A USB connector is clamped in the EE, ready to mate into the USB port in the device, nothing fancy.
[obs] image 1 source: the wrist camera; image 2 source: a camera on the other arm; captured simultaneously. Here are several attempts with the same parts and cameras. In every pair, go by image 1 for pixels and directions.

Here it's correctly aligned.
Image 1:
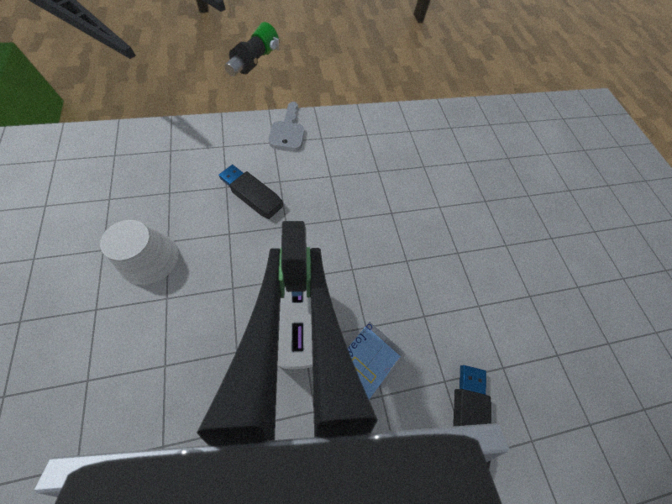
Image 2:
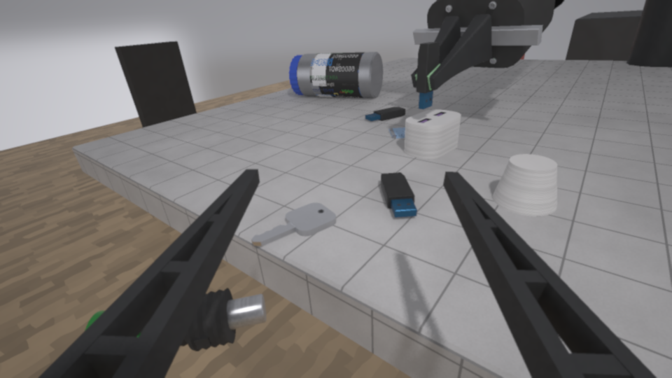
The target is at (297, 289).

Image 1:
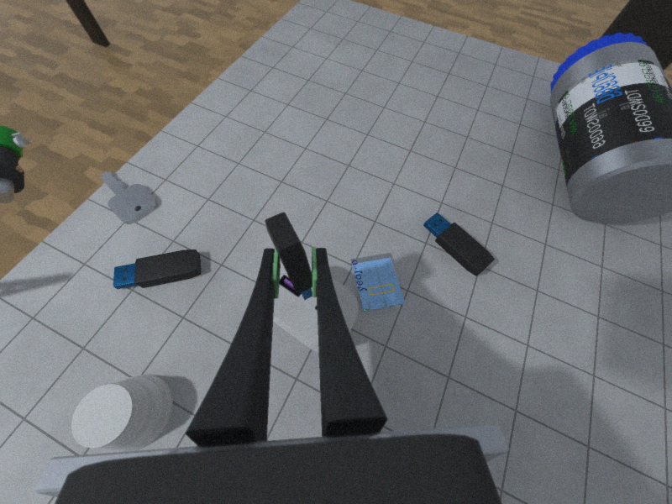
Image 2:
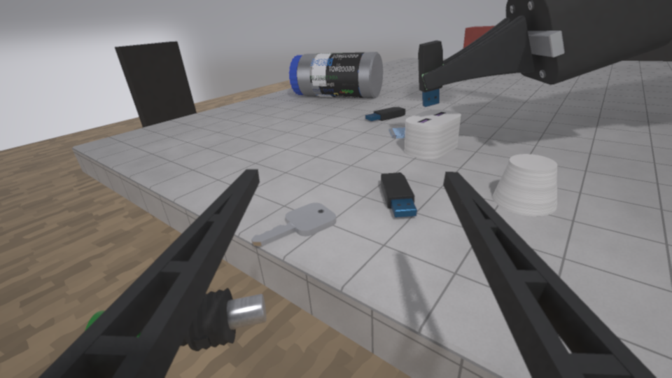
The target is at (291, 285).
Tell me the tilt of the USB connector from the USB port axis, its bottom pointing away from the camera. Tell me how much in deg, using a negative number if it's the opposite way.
-6
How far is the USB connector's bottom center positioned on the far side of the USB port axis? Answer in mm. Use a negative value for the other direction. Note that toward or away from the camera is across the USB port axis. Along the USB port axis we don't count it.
-5.8
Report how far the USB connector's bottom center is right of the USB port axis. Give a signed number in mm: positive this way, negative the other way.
+5.5
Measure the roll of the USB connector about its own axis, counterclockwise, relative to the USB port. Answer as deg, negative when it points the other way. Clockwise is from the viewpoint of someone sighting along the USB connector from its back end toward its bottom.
-29
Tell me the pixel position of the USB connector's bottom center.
(303, 287)
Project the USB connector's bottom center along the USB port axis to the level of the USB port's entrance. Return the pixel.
(304, 294)

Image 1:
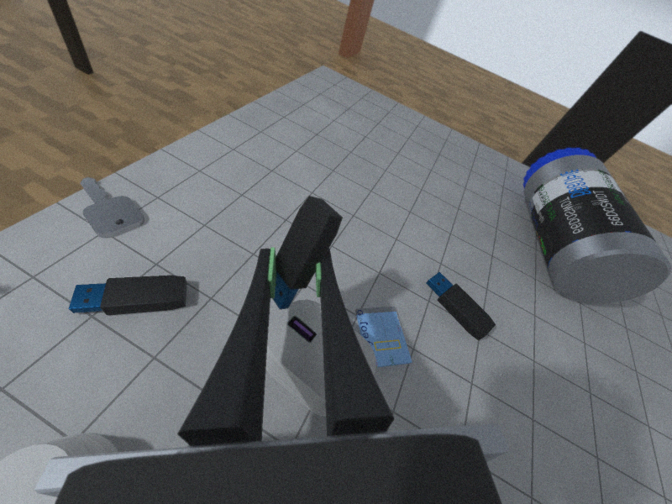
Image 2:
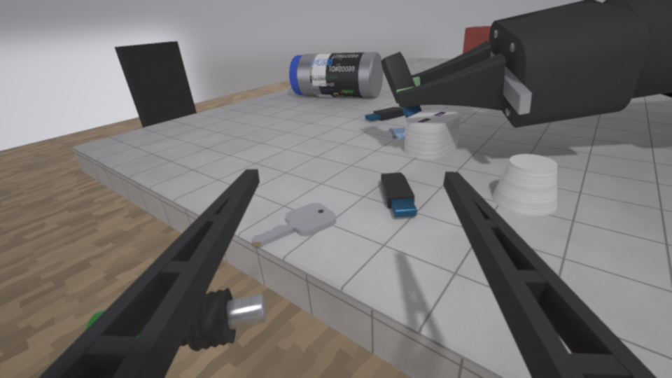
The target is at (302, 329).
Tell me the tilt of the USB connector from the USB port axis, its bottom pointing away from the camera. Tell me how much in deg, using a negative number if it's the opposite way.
-27
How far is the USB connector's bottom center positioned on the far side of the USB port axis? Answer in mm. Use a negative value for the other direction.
+6.2
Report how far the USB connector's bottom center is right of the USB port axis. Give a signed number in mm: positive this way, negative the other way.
-13.5
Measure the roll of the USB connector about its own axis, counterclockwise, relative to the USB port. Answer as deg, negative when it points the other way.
-24
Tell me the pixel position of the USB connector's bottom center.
(276, 299)
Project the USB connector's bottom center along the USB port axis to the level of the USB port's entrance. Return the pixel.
(275, 307)

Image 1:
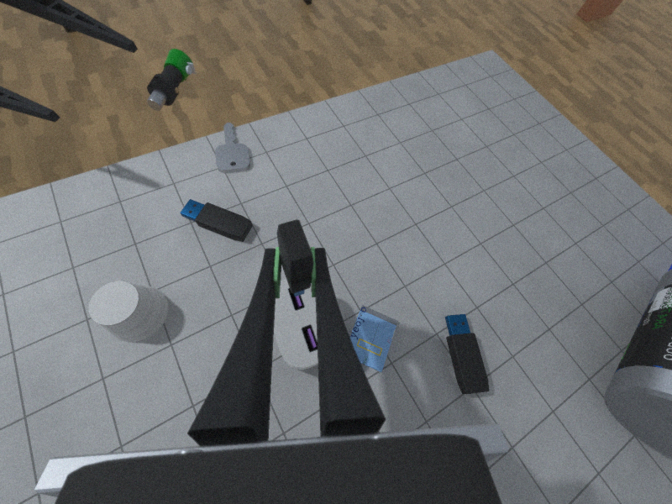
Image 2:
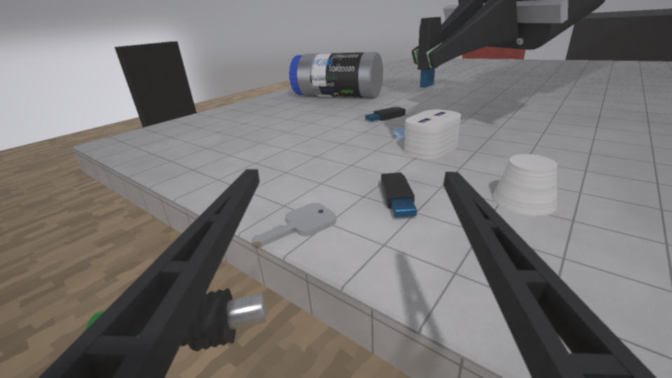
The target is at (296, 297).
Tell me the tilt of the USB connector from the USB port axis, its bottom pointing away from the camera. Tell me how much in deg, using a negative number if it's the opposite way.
0
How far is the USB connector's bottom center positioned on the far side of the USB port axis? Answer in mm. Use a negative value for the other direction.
-0.1
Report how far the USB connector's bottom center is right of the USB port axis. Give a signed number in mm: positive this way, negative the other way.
-0.1
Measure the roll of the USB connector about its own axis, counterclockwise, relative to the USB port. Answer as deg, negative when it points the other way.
0
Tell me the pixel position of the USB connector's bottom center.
(295, 283)
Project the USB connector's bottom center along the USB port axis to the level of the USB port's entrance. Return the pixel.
(295, 297)

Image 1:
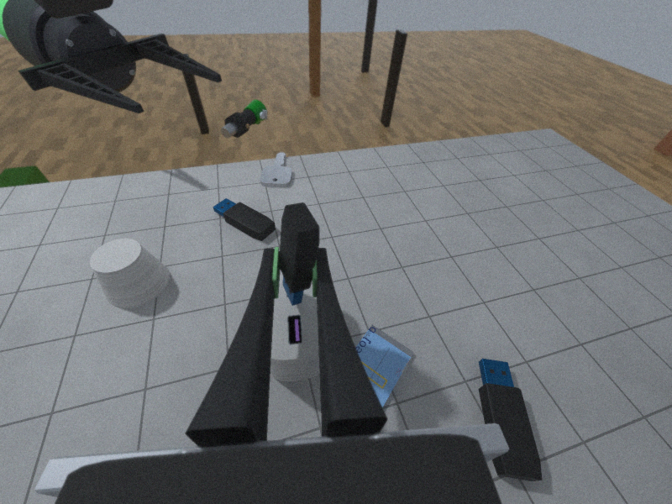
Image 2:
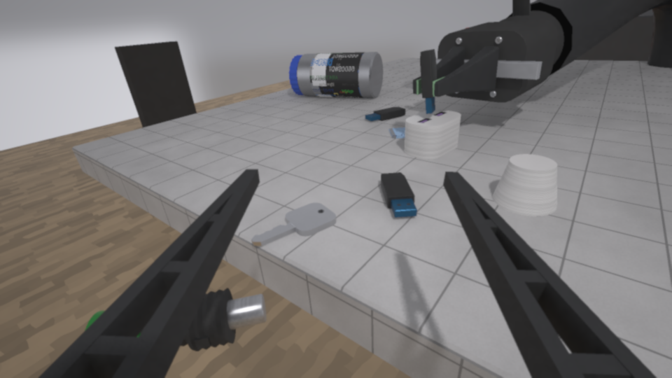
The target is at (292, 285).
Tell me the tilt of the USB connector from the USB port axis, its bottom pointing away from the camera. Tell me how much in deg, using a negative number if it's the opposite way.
0
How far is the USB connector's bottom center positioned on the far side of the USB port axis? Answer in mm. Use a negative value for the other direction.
-7.7
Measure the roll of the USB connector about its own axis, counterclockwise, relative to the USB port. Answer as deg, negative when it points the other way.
+19
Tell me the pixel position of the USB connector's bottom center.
(291, 293)
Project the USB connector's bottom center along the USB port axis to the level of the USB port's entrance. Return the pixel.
(292, 299)
